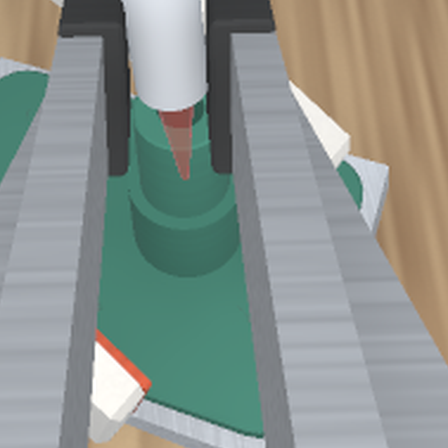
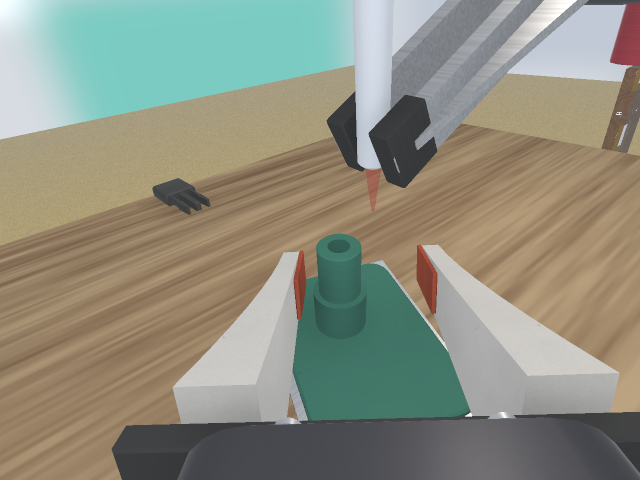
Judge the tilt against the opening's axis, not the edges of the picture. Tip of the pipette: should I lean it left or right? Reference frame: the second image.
Left.
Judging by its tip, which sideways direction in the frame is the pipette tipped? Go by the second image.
Right
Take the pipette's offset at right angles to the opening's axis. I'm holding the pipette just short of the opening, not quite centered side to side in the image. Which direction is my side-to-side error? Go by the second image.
Rightward.
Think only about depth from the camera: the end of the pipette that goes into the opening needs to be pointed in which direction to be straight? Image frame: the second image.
Toward the camera
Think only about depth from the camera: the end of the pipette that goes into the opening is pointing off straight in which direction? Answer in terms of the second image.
Away from the camera
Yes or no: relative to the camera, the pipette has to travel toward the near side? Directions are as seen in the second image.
Yes
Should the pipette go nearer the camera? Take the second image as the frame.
Yes
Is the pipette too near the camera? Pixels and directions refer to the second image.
No
